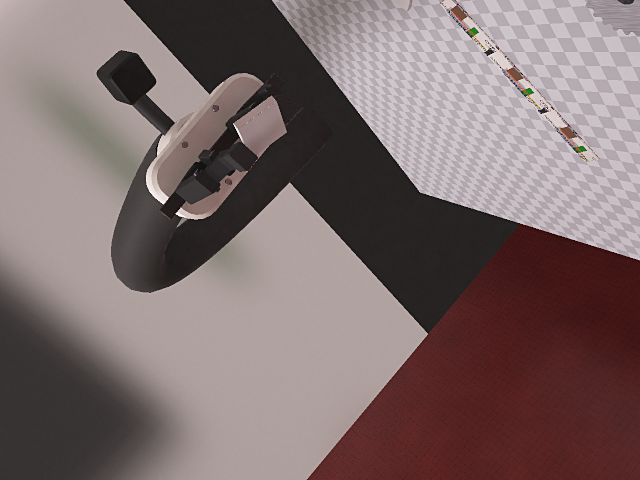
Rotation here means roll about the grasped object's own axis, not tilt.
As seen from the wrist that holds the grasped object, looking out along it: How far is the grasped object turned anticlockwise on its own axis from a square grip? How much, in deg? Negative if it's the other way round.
15
